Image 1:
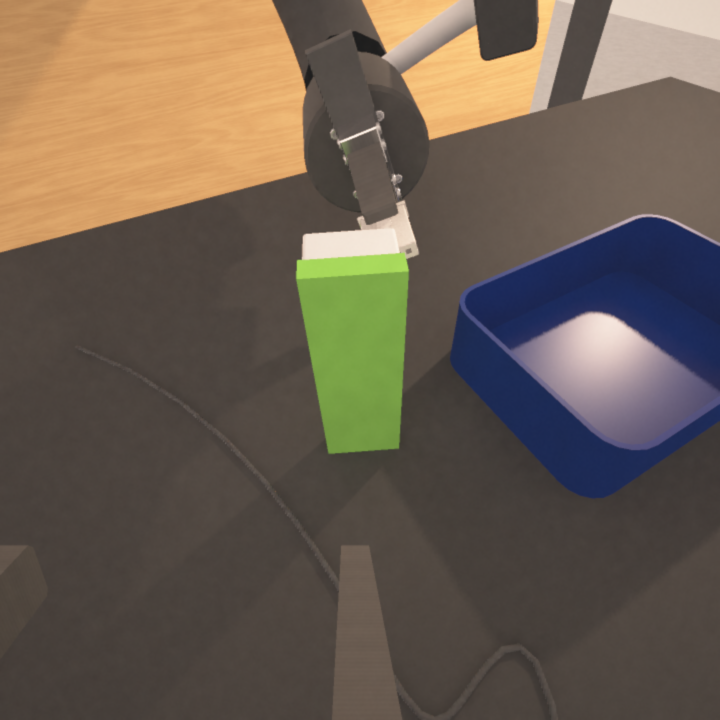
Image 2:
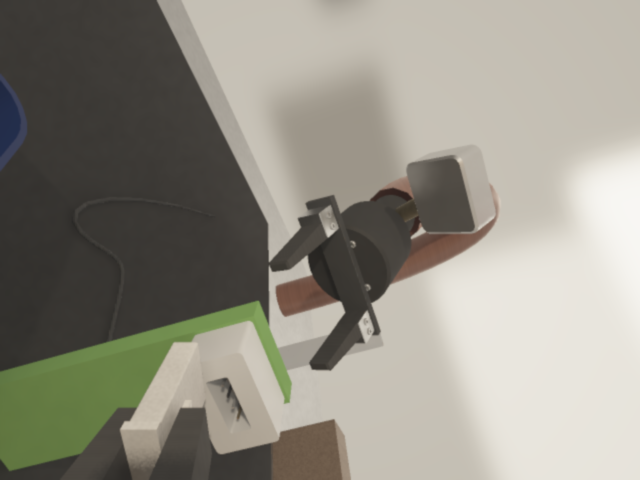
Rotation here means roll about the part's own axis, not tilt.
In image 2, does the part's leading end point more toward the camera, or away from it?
Away
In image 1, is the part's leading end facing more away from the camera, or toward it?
Toward
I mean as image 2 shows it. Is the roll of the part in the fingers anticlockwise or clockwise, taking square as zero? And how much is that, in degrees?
0 deg
